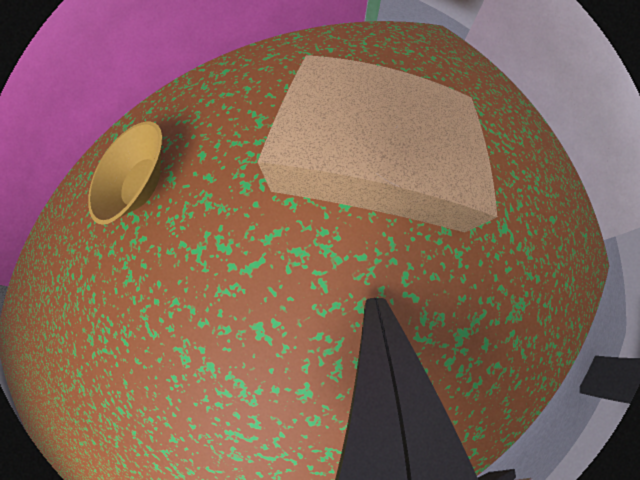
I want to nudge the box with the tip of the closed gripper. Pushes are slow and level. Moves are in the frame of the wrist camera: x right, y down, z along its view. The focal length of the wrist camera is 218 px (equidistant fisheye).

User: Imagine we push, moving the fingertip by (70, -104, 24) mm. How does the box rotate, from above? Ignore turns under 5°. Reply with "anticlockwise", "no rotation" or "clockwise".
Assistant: anticlockwise
